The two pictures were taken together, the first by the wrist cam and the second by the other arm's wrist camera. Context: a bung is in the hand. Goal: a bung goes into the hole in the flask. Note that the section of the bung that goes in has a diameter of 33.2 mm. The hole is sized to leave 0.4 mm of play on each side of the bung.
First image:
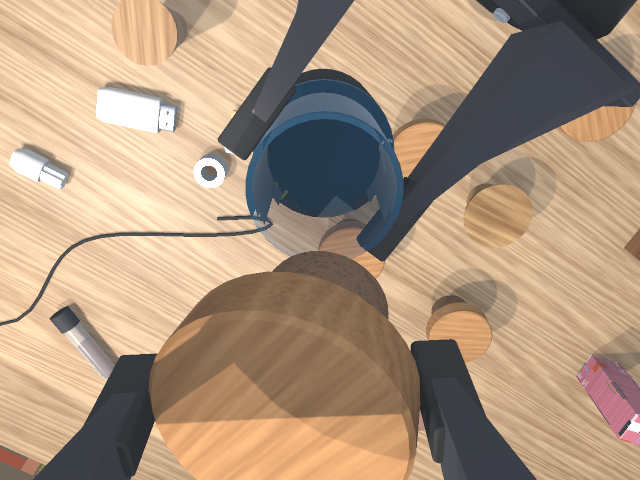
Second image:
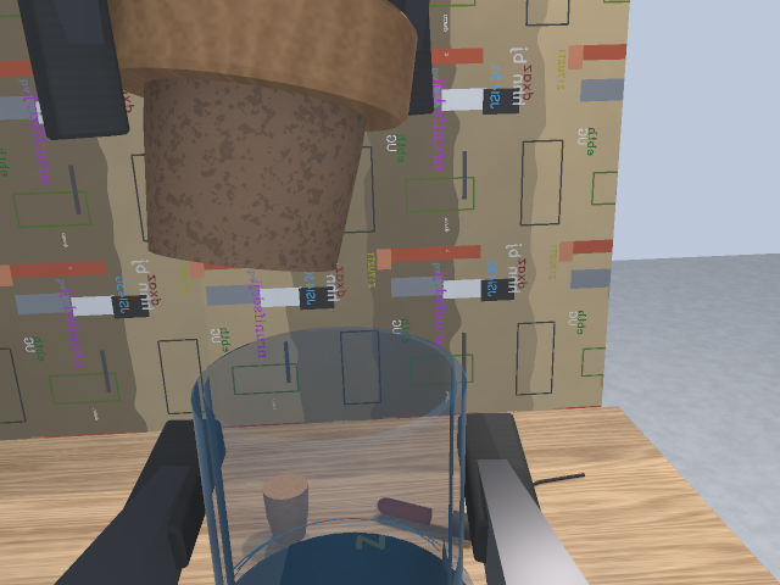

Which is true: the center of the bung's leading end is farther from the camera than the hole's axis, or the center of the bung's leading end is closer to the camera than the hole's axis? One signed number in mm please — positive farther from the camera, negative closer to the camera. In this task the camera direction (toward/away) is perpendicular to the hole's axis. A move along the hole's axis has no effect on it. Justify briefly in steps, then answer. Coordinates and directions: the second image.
The second image: leading end at (245, 258), hole at (331, 374)
The first image: leading end at (324, 307), hole at (324, 192)
Let g be the gap along the axis, d the offset away from the second image's camera, and s the offset to the right in the second image
s ≈ -11.2 mm
In the second image it looks 19.5 mm out along the axis: 0.9 g + 0.43 d + 0.03 s = 19.5
In the first image it looks 26.5 mm out along the axis: 0.29 g + 0.84 d - 0.46 s = 26.5
Solving: g = 11.9 mm, d = 21.3 mm
=> 21.3
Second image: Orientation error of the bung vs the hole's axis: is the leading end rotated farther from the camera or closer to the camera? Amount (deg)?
Closer, 10 deg
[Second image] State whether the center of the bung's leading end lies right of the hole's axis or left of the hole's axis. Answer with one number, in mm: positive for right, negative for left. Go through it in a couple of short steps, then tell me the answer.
Leading end at (245, 258), hole at (331, 374)
Gap along the axis ≈ 11.8 mm
Pushed straight in, it lands at (251, 326)
Its miss has a component of 74.5 px left
Scale that way ≈ 6.65 px/mm
Offset = 74.5 / 6.65 = 11.2 mm
=> -11.2
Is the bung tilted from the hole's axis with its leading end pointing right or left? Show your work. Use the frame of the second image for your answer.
Leading end at (245, 258)
30 mm back along its center line: (263, 66)
If it were straight, that would be at (226, 60)
The difference has a component of 35.0 px right
At about 6.78 px/mm, that's 35.0 / 6.78 = 5.2 mm
Its rear end leans asin(5.2 / 30) = 10° that way, so its leading end points left
=> Left
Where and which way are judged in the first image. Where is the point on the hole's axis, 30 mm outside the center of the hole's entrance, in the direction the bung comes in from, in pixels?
(325, 240)
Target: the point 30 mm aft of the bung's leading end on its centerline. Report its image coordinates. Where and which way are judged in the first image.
(287, 398)
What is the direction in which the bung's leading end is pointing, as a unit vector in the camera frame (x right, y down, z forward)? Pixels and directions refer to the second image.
[-0.12, 0.99, 0.12]
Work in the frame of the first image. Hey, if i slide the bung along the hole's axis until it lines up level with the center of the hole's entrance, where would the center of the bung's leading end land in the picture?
(324, 284)
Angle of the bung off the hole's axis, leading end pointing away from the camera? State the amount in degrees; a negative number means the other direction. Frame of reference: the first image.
-4
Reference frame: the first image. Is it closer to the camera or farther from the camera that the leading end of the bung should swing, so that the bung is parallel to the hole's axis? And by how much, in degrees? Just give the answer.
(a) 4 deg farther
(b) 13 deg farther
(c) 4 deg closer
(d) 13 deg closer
a
